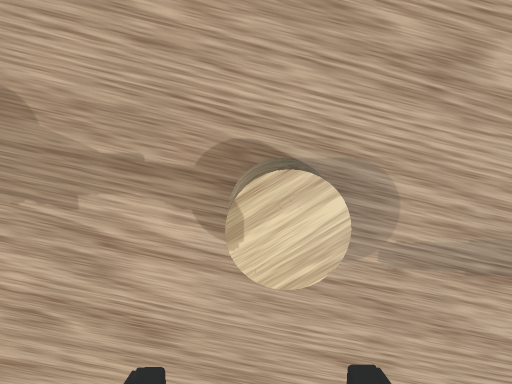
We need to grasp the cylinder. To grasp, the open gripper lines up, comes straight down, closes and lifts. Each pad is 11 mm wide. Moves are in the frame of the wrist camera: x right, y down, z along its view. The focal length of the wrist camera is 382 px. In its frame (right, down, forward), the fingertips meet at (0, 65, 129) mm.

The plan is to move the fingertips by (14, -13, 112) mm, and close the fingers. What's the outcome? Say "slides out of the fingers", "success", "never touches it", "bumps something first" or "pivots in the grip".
slides out of the fingers
